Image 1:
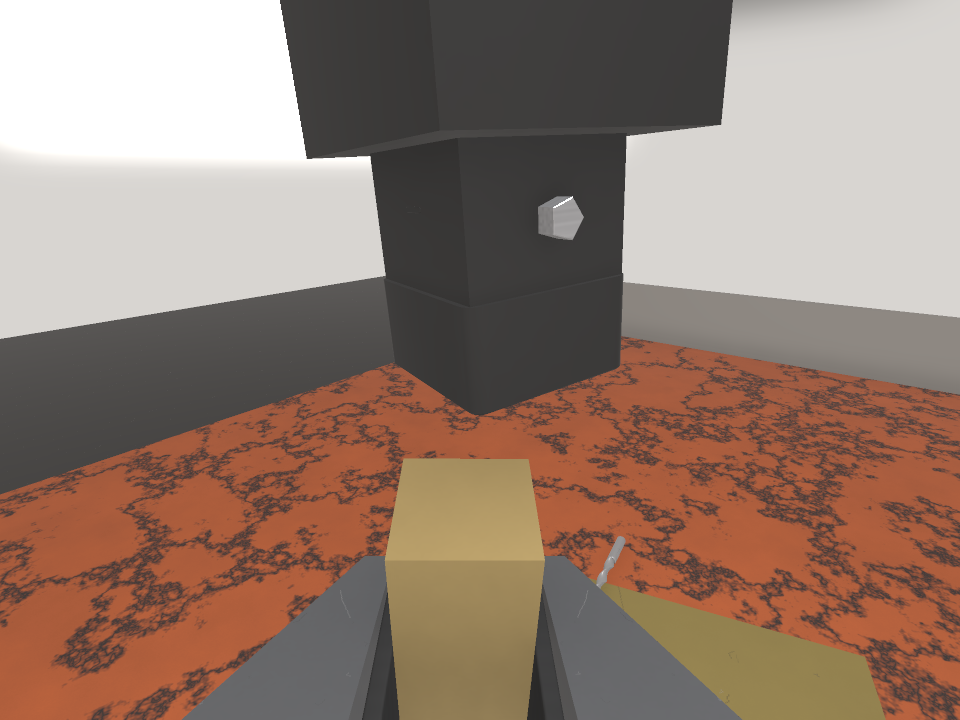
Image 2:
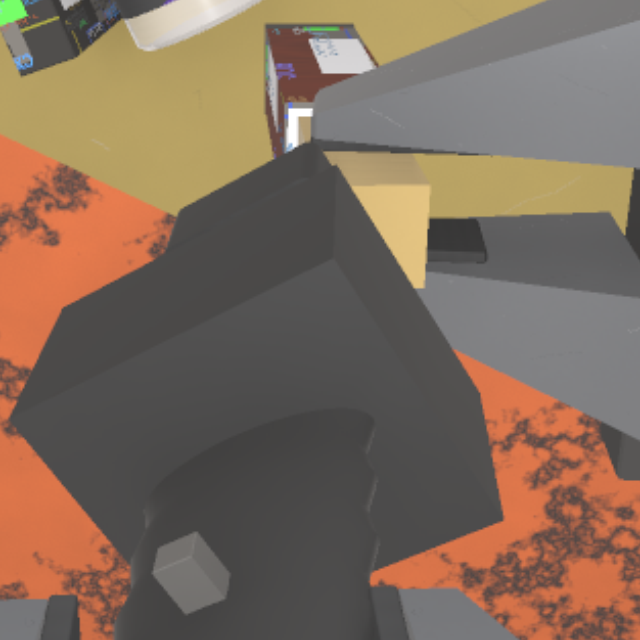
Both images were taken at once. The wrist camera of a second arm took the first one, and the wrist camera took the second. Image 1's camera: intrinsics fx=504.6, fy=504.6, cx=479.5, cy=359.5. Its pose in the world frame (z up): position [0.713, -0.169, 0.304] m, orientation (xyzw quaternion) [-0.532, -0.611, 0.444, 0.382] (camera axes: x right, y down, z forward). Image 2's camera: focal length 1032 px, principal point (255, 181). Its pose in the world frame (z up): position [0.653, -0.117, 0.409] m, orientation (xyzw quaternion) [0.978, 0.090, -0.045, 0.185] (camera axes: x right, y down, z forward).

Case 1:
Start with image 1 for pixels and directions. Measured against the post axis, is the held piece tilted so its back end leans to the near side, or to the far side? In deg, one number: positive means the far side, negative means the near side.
7
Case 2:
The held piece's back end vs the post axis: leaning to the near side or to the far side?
far side
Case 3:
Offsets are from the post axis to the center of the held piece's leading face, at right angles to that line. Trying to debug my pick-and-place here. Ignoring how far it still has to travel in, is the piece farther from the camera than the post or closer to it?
Farther
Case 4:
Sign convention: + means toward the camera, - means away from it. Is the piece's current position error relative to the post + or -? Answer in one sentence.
The error is -.
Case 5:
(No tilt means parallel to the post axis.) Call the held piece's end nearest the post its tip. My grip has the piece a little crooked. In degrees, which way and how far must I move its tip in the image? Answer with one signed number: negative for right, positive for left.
5°
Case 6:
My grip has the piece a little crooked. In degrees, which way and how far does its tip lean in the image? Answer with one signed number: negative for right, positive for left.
-5°
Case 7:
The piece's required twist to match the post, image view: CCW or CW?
CW
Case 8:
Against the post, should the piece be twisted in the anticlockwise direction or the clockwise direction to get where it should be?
clockwise
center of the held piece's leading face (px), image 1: (502, 364)
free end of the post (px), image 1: (465, 503)
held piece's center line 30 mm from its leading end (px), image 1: (489, 108)
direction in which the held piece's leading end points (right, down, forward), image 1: [0.06, 0.93, 0.35]
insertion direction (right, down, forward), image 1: [-0.02, 0.89, 0.46]
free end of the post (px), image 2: (371, 238)
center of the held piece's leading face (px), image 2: (285, 240)
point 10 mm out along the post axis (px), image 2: (382, 266)
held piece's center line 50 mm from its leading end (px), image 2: (252, 495)
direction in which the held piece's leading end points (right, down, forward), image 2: [0.08, -0.41, 0.91]
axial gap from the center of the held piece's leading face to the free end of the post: 11.2 mm
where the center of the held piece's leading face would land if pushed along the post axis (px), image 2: (280, 210)
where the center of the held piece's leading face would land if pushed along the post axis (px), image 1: (498, 434)
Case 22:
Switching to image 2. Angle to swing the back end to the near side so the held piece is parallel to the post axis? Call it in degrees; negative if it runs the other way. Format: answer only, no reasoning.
3
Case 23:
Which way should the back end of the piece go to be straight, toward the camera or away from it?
Toward the camera, by 3°.
